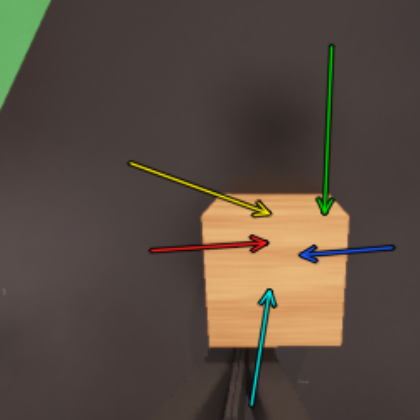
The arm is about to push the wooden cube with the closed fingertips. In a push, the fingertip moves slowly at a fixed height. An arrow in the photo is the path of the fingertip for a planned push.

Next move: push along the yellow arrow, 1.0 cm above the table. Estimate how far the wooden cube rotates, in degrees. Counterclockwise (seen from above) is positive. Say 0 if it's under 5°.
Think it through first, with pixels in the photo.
The push goes from (130, 163) to (268, 213).
In the photo, it goes mostly right.
The center of mass is at (275, 263). Projected to the push's height, it's at (275, 255).
The push's line passes above the center of mass.
Pushing right, above the center of mass, turns it clockwise.
Answer: -48
